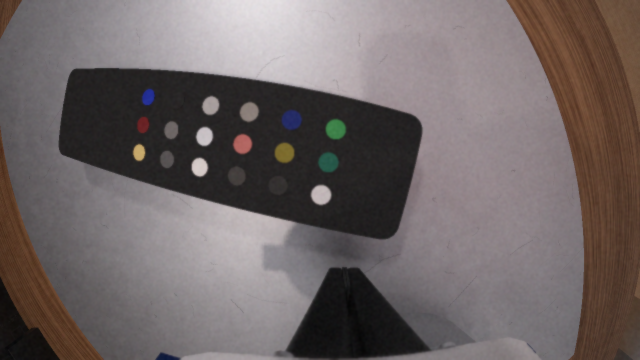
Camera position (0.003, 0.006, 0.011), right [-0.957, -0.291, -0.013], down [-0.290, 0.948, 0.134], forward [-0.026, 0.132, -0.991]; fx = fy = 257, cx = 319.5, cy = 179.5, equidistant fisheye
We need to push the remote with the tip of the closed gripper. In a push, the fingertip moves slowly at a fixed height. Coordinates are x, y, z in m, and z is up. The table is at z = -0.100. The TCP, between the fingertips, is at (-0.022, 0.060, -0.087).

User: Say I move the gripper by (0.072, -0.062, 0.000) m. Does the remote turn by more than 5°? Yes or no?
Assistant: Yes
